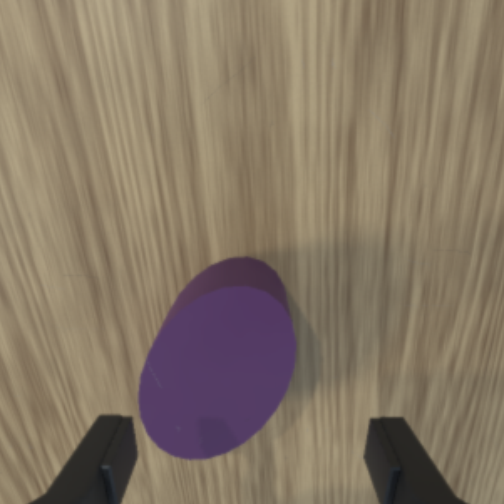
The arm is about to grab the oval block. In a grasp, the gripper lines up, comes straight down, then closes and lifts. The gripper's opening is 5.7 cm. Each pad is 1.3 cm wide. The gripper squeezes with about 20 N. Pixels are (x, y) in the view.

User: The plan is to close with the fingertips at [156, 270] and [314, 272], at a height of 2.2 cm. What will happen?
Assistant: It slips out as the fingers close.
